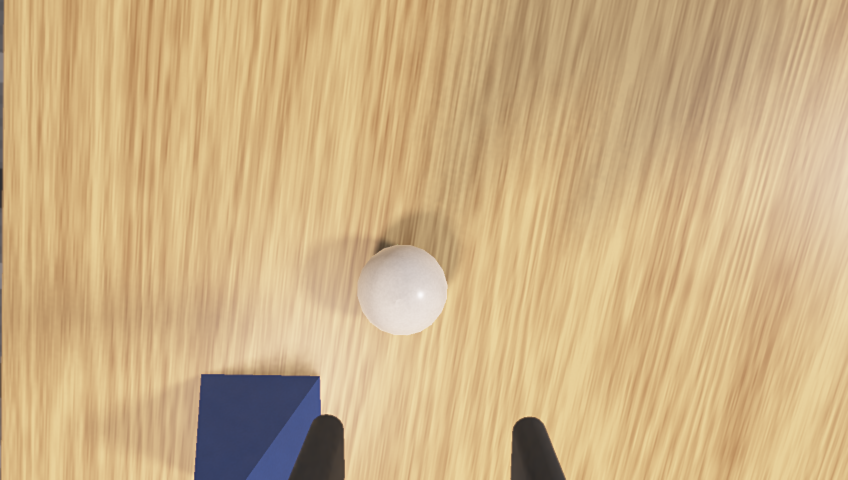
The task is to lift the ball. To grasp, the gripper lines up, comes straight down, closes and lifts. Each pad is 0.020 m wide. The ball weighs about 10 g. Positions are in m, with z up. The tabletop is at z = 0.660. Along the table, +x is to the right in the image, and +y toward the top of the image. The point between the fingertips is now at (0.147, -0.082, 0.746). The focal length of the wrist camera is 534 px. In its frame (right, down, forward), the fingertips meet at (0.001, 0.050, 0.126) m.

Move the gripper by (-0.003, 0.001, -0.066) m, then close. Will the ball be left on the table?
Yes

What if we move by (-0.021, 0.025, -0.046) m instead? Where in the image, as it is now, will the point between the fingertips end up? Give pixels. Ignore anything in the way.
(361, 294)

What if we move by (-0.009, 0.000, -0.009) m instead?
(393, 430)

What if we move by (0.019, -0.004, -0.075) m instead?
(478, 345)

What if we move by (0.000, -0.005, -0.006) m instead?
(427, 454)
